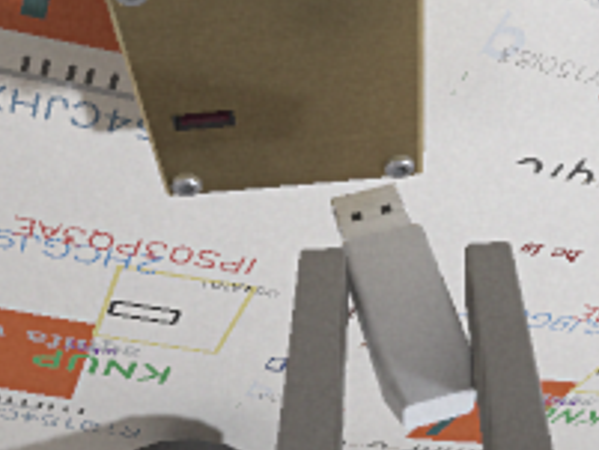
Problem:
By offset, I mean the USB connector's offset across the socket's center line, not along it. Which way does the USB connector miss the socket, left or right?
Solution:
right

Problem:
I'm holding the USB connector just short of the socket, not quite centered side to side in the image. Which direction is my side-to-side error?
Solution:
Rightward.

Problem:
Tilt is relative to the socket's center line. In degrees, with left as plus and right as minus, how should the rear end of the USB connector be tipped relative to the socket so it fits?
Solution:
+10°

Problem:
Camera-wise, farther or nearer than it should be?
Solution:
Nearer

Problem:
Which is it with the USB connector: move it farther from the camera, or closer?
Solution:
Move it farther from the camera, 4.2 mm.

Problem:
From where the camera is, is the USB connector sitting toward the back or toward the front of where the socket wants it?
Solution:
front

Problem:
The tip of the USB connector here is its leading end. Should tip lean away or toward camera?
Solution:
toward

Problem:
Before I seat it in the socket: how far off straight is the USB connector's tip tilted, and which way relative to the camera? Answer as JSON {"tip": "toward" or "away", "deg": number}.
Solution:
{"tip": "away", "deg": 5}
